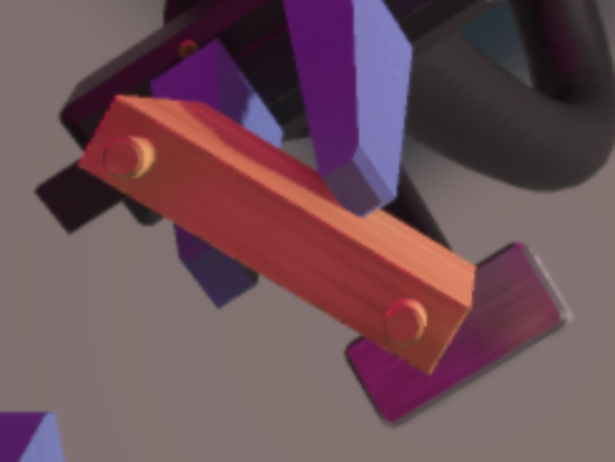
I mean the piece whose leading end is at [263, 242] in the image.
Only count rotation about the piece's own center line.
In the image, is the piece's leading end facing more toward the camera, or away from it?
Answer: Toward
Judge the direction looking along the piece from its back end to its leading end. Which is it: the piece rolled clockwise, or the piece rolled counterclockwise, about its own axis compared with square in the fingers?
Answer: Clockwise
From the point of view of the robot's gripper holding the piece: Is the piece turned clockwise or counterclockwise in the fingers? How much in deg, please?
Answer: 27° clockwise
